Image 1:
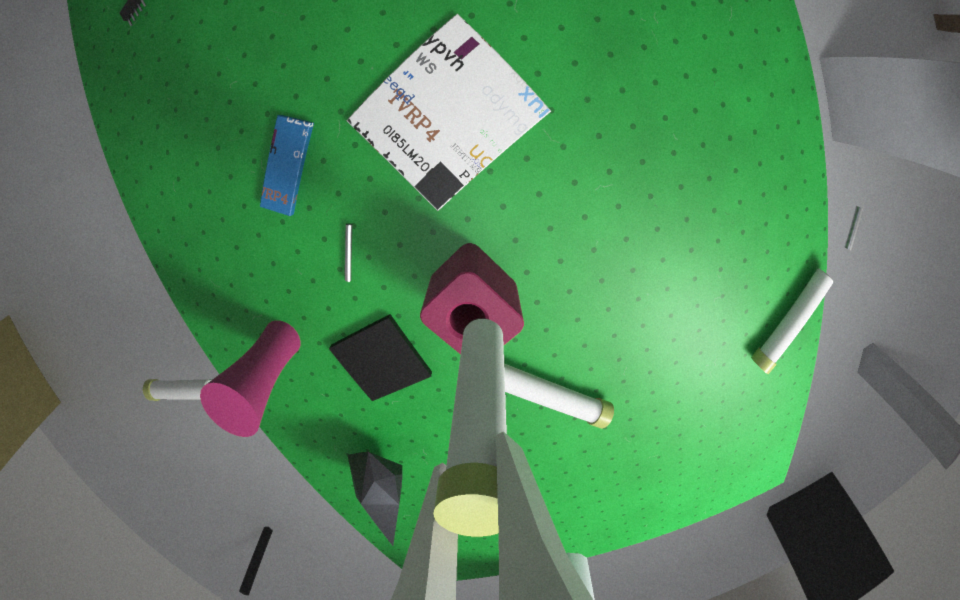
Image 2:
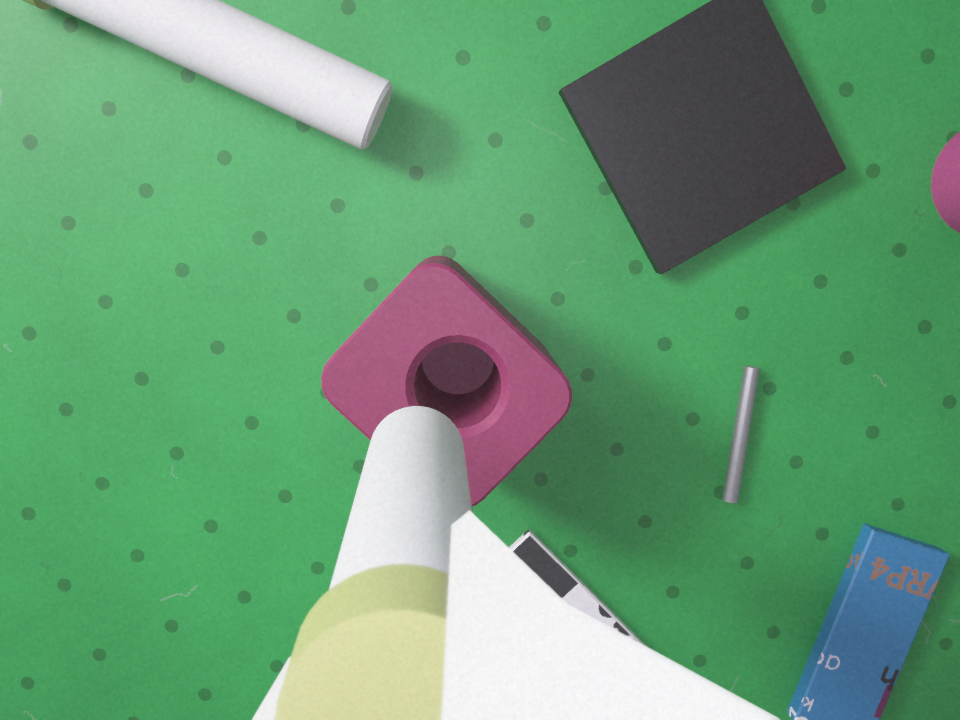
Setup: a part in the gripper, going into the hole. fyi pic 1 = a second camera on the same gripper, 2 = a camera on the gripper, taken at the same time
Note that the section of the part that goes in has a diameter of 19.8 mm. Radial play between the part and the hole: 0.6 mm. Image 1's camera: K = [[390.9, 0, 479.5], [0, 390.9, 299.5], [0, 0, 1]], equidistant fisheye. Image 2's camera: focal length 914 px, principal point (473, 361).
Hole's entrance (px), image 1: (467, 321)
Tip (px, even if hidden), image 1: (483, 335)
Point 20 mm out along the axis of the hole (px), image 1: (466, 340)
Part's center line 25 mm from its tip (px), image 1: (481, 363)
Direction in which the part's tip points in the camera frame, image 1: [0.03, -0.43, 0.90]
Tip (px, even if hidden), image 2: (416, 451)
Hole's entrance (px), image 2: (457, 387)
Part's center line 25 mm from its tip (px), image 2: (414, 486)
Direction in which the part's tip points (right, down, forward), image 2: [-0.04, -0.16, 0.99]
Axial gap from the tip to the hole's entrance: 28 mm
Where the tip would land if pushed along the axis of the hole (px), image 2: (422, 421)
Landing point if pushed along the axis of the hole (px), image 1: (483, 308)
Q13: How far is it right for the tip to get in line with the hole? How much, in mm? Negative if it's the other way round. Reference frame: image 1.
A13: -9
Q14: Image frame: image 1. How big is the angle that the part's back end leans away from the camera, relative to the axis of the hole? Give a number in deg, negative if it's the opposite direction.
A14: 0
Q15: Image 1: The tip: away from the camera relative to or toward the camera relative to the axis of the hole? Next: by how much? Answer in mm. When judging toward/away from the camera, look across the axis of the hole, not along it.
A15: 9 mm toward
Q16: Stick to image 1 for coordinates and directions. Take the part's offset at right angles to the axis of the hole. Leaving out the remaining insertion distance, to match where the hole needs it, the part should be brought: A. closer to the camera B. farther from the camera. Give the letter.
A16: B
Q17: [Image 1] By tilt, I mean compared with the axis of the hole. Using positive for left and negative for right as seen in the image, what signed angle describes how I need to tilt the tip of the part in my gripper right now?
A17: 2°
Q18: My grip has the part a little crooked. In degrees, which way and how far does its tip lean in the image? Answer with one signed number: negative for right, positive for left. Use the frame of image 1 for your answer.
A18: -2°
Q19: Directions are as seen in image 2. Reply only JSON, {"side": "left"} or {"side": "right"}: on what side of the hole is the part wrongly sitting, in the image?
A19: {"side": "left"}
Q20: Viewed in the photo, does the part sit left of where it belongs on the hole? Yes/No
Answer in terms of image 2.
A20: Yes
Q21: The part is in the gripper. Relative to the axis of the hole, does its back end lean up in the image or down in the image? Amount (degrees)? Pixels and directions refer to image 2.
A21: 0 degrees
